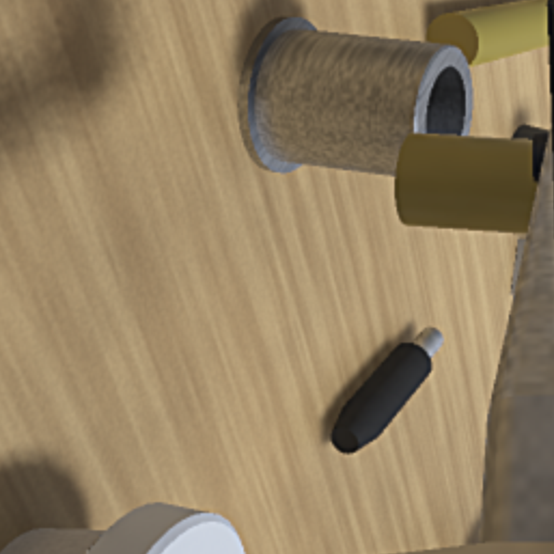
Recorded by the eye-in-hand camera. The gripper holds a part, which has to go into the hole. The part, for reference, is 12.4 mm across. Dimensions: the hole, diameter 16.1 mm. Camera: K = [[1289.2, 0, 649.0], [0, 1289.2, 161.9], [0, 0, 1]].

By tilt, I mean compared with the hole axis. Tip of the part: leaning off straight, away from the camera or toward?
Toward
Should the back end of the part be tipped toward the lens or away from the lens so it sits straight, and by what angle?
Toward the lens, 7°
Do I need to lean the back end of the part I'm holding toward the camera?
Yes.
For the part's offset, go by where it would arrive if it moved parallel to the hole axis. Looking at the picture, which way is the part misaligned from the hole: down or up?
Down
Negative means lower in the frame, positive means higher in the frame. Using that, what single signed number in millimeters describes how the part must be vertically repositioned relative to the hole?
+10.2 mm
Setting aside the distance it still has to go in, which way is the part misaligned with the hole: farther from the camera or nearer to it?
Nearer
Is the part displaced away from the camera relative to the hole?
No
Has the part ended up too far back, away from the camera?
No
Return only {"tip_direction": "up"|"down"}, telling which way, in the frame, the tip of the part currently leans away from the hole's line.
{"tip_direction": "down"}
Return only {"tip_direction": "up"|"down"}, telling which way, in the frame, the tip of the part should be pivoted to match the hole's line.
{"tip_direction": "up"}
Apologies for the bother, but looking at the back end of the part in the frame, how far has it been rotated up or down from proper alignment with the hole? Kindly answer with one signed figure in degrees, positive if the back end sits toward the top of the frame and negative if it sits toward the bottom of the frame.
+4°
